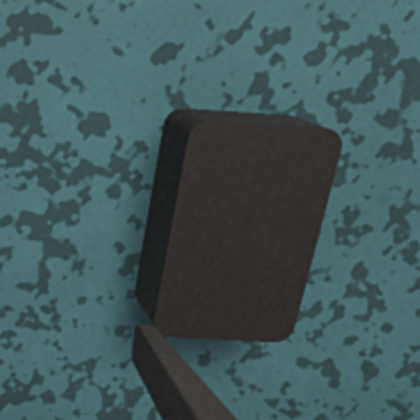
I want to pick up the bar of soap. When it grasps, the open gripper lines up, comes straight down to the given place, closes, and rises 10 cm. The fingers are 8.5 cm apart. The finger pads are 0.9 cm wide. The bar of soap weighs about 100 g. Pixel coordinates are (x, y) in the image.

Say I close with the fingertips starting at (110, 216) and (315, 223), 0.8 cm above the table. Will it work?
Yes.
